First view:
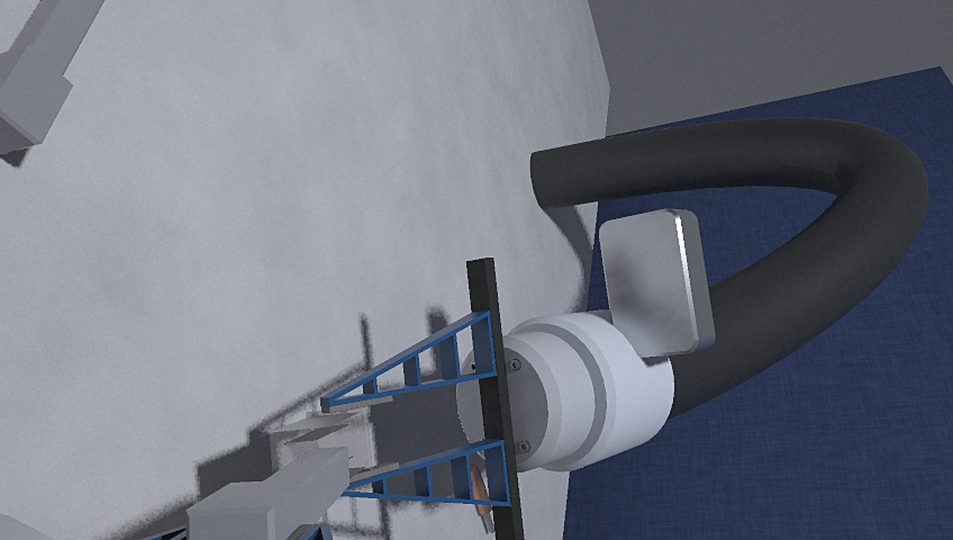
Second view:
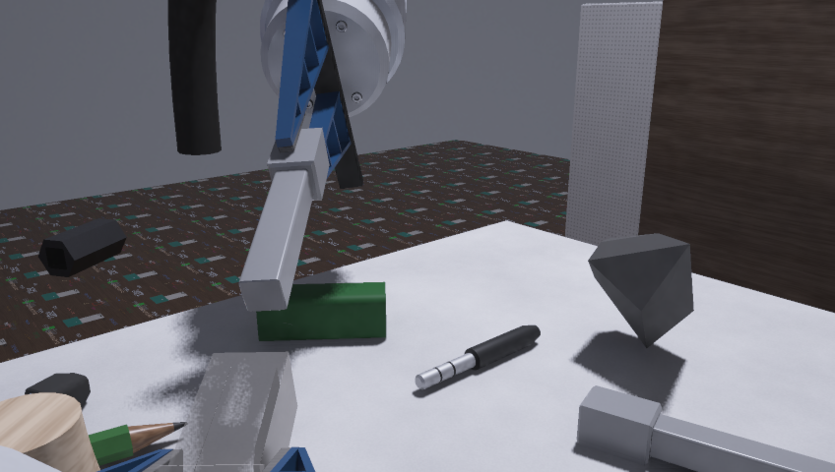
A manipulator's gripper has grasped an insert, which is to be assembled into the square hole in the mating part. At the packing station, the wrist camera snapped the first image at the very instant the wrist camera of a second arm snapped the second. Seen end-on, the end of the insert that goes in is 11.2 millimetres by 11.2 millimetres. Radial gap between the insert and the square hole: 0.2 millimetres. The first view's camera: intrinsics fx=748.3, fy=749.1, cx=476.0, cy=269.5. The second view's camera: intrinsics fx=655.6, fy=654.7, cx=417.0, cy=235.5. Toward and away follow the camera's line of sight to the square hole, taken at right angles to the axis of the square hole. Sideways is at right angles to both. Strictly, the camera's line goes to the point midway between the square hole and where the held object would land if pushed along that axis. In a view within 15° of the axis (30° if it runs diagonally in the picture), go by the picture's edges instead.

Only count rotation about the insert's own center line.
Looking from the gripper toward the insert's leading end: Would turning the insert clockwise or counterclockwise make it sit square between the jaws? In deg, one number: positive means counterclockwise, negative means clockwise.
-4
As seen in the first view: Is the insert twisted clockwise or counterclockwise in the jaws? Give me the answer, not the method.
Counterclockwise
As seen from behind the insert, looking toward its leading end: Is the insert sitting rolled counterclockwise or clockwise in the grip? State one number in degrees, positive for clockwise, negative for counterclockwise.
-4
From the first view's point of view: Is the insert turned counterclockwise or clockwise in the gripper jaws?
Counterclockwise
